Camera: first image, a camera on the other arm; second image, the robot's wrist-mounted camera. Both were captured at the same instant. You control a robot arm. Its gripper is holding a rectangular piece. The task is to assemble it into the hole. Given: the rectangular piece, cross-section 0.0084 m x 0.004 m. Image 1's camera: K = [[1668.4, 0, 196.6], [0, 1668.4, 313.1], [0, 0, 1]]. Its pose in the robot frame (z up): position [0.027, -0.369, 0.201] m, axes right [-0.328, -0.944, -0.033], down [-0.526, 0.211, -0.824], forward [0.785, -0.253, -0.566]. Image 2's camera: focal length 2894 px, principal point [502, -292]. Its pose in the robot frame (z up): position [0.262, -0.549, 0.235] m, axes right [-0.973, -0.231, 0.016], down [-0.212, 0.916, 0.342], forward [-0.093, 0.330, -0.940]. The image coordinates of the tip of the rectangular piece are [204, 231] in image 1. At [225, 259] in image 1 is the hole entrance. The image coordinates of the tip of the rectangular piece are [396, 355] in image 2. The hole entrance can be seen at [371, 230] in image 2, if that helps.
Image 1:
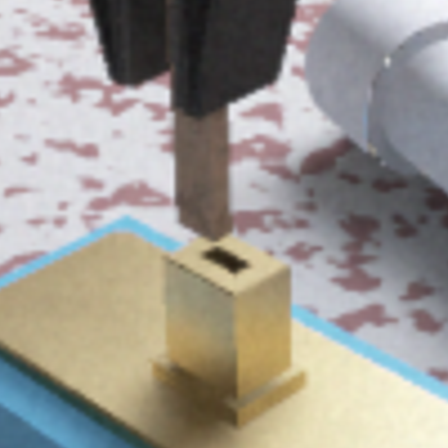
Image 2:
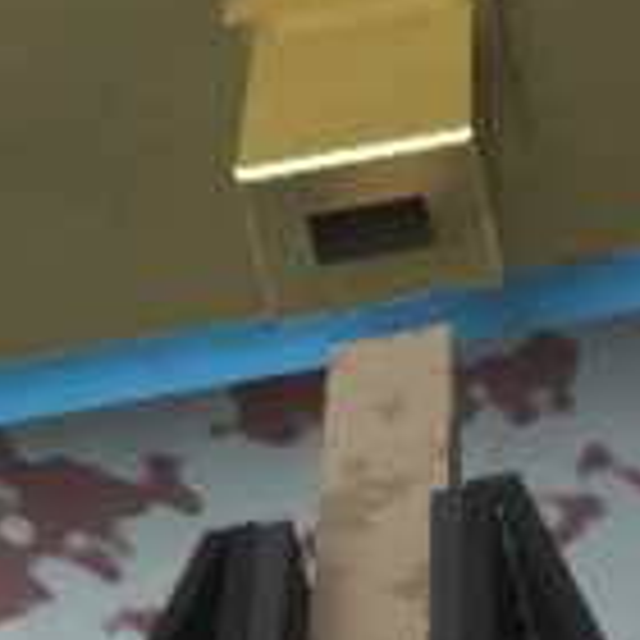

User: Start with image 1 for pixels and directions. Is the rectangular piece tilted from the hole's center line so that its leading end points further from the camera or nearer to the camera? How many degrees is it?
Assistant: 0 deg
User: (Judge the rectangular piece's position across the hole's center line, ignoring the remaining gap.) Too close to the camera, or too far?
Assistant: Too close.
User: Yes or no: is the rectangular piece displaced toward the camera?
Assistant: Yes
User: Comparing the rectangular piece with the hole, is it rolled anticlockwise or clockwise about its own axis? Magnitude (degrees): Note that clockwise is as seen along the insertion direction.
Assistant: Anticlockwise, 1 deg
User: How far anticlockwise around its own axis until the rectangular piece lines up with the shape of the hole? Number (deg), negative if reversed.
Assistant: -1
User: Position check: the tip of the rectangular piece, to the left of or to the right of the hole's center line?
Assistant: Left
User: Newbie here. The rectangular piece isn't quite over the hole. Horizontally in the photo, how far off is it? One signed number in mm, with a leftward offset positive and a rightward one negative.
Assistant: +3.3 mm
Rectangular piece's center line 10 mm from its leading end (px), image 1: [202, 176]
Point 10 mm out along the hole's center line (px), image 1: [224, 207]
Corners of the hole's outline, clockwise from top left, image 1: [198, 255], [216, 245], [254, 264], [235, 275]
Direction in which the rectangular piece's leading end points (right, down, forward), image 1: [0.03, 0.82, 0.57]
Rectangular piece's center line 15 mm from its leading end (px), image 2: [391, 484]
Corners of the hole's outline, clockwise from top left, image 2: [305, 215], [424, 194], [436, 246], [318, 267]
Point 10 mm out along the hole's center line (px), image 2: [367, 306]
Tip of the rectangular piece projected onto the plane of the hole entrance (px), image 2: [398, 292]
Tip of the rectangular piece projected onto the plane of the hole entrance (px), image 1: [206, 274]
